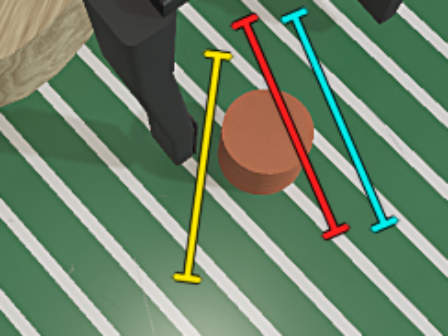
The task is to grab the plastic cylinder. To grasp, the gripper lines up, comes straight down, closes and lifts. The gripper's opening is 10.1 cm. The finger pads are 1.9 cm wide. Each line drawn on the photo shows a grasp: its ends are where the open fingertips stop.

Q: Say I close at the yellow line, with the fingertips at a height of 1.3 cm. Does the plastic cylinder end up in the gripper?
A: No.
